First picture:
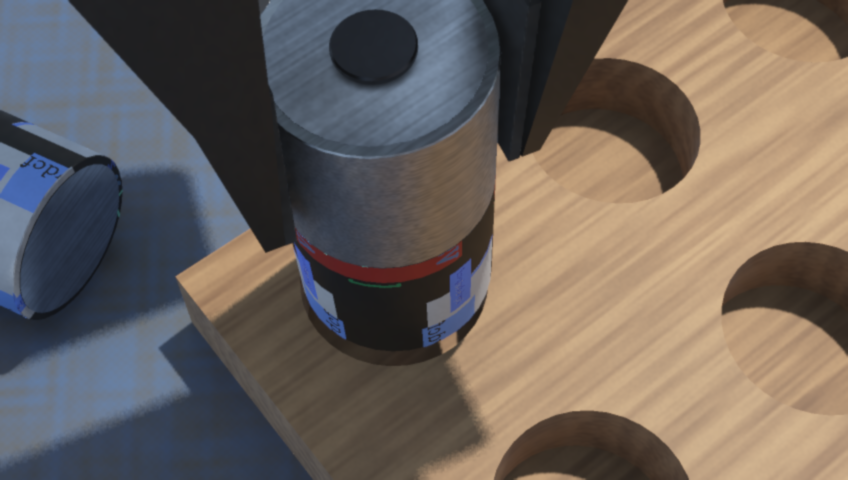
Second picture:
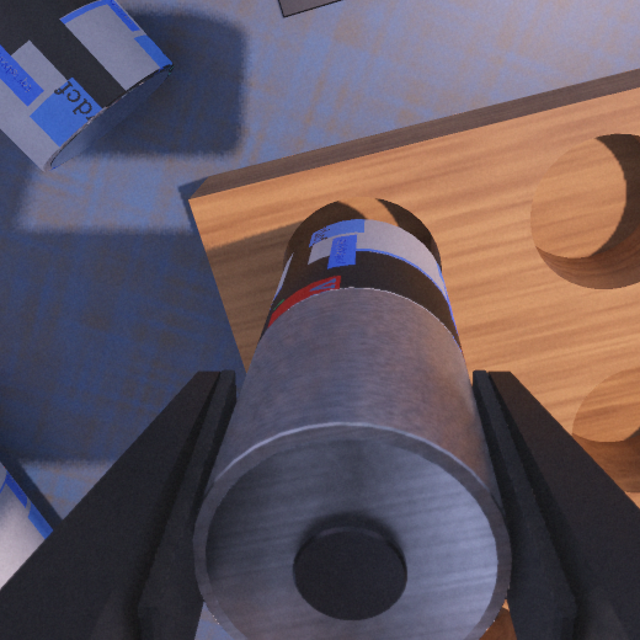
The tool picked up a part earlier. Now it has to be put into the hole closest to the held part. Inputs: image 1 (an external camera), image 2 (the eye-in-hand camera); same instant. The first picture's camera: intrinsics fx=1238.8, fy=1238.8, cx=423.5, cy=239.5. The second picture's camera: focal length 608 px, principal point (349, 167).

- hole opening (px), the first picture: (394, 279)
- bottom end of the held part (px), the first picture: (396, 264)
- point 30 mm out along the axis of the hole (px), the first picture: (392, 192)
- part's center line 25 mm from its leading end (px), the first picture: (388, 190)
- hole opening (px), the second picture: (361, 273)
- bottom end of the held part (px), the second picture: (362, 297)
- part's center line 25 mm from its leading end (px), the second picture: (359, 367)
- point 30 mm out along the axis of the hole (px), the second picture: (365, 348)
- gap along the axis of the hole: 8.3 mm
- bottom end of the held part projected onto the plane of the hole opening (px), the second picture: (361, 279)
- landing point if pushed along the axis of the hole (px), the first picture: (396, 286)

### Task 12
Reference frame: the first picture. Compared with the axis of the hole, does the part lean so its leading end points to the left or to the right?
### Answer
right

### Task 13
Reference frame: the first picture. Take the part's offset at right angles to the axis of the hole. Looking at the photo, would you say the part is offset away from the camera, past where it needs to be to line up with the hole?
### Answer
No

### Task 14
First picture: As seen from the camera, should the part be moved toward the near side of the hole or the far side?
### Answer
far

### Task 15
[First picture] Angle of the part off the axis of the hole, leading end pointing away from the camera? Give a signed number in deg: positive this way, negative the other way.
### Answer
1

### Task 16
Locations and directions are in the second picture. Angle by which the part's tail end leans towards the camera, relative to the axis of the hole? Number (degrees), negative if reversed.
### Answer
0

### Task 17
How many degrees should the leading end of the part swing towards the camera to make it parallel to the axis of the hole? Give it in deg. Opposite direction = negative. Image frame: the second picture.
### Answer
0
